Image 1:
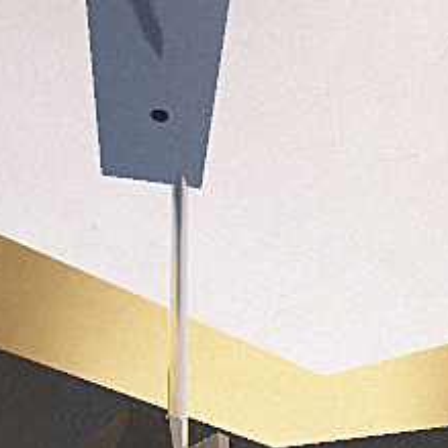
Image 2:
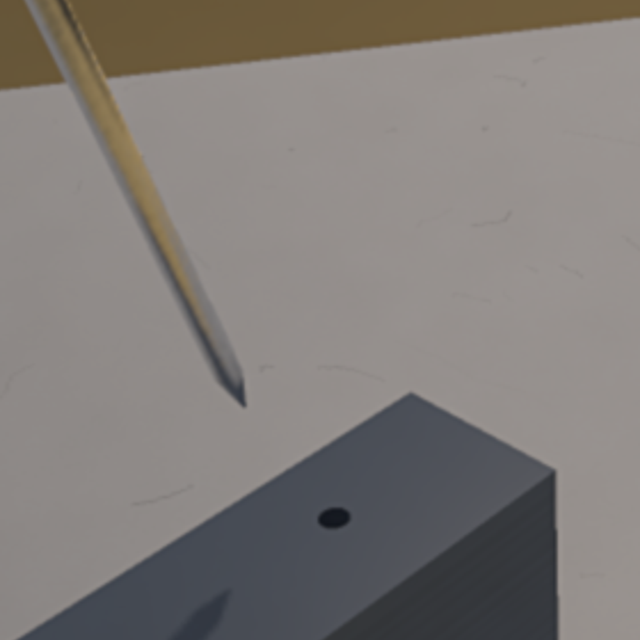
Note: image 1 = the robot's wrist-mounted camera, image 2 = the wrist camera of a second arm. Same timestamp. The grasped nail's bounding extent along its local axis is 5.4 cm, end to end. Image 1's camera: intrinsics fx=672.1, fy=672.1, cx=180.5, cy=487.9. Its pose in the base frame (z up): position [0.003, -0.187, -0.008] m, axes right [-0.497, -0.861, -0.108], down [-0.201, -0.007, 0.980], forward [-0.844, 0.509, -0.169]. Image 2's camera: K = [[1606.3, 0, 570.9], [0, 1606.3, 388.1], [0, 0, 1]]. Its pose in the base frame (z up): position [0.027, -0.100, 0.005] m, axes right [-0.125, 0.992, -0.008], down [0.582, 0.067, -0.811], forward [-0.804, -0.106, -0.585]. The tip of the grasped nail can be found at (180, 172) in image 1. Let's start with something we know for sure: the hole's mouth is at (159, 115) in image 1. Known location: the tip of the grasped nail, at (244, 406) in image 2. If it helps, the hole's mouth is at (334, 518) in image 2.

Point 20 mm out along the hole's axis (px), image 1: (143, 238)
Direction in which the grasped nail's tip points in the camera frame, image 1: [0.01, -0.93, 0.38]
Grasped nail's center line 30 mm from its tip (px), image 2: (83, 75)
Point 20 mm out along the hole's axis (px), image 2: (308, 312)
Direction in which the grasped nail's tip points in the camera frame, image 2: [0.21, 0.72, 0.66]
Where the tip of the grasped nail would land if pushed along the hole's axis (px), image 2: (262, 521)
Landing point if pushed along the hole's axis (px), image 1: (188, 99)

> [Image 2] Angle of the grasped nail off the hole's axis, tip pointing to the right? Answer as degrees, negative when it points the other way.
13

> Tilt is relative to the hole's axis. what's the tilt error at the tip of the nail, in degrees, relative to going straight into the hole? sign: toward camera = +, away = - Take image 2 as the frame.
-4°

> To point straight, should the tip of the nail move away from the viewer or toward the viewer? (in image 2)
toward

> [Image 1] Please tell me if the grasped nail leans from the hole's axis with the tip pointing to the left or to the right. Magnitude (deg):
Left, 4 degrees

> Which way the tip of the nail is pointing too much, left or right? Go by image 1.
It points too much to the left.
